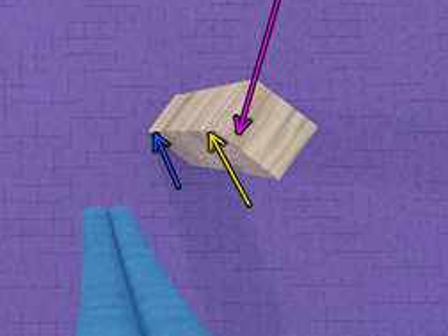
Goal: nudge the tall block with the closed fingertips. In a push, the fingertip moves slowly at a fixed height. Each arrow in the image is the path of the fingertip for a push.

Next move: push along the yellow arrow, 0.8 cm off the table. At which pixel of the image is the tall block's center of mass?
(217, 129)

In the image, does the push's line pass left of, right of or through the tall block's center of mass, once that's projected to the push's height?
Right of it

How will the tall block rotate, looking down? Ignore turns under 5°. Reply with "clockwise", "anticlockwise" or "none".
anticlockwise
